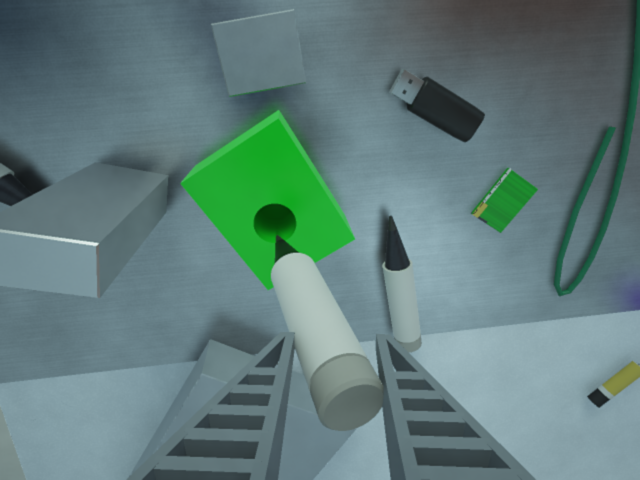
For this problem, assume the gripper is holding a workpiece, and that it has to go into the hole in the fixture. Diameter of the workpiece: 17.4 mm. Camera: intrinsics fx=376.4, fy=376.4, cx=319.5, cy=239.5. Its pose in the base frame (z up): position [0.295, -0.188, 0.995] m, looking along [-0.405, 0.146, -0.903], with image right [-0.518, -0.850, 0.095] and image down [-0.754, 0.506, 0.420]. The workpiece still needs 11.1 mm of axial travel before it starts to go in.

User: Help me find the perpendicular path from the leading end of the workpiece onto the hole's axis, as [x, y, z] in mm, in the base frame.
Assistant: [2.2, 0.0, 0.0]
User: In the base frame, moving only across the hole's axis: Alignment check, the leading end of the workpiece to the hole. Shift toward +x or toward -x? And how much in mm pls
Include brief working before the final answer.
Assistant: Move to the right ≈ -1.3 mm, along [-0.58, -0.81, 0.00]
Move further from the camera ≈ -1.8 mm, along [-0.81, 0.58, 0.00]
x: -1.3 × -0.58 + -1.8 × -0.81 = 2.2 mm
=> +x, 2.2 mm
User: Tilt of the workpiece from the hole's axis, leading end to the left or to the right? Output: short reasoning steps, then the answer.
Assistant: Leading end at (277,236)
50 mm back along its center line: (306,302)
If it were straight, that would be at (276,299)
The difference has a component of 30.7 px to the right
At about 3.02 px/mm, that's 30.7 / 3.02 = 10.2 mm
Its back end leans asin(10.2 / 50) = 12° that way, so its leading end points to the left
=> Left
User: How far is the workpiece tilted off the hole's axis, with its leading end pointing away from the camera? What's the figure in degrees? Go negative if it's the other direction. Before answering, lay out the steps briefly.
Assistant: Leading end at (277,236)
50 mm back along its center line: (306,302)
If it were straight, that would be at (276,299)
The difference has a component of 4.1 px further from the camera
At about 2.54 px/mm, that's 4.1 / 2.54 = 1.6 mm
Its back end leans asin(1.6 / 50) = 2° that way, so its leading end points nearer to the camera
=> -2
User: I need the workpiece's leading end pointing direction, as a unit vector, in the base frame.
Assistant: [0.14, 0.15, -0.98]
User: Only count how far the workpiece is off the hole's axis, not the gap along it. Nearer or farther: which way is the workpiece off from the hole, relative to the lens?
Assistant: Farther
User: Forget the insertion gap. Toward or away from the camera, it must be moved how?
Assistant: Toward the camera
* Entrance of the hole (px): (275,223)
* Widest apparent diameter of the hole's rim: 43 px
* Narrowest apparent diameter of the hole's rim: 39 px
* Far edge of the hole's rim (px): (274,243)
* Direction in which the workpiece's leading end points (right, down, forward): [-0.29, -0.45, 0.85]
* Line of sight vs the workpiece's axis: 29 deg
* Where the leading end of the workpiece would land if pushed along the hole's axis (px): (277,227)
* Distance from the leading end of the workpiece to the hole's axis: 2.2 mm
